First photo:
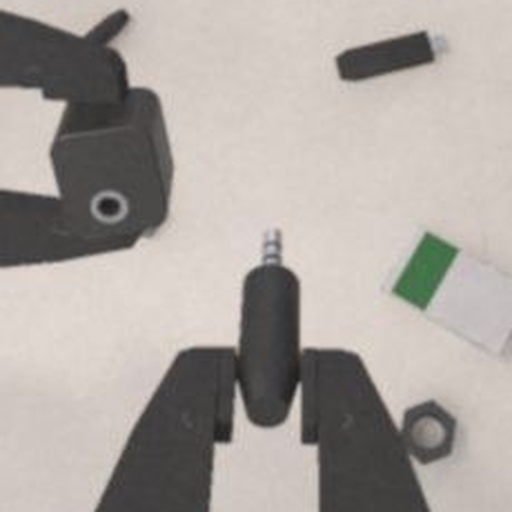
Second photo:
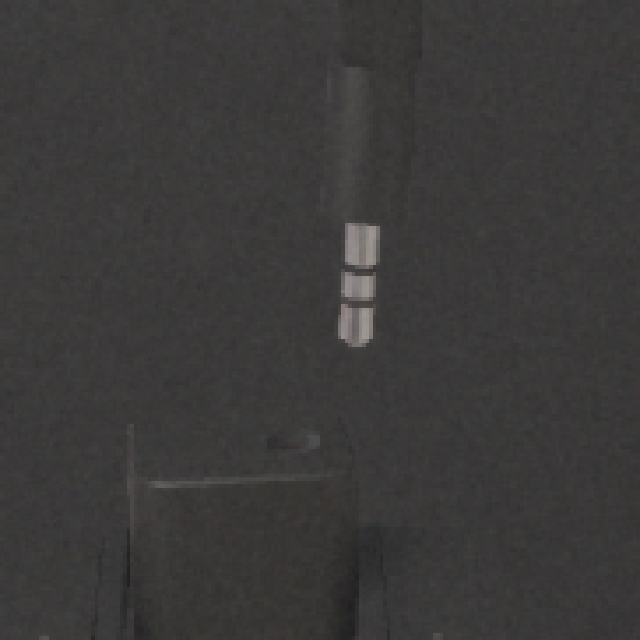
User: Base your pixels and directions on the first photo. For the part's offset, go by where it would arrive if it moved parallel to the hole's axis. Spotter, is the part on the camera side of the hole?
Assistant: No
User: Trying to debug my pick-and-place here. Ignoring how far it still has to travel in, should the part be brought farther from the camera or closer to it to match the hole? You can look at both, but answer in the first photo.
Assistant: Closer
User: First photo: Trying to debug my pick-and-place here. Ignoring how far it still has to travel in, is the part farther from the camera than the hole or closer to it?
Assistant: Farther
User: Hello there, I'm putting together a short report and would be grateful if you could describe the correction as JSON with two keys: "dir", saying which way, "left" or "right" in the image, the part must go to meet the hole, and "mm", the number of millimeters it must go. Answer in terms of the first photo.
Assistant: {"dir": "left", "mm": 28}
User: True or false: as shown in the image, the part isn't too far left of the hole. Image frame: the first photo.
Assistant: True
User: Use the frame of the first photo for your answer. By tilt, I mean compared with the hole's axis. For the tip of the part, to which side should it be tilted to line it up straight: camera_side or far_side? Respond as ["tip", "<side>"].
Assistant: ["tip", "far_side"]
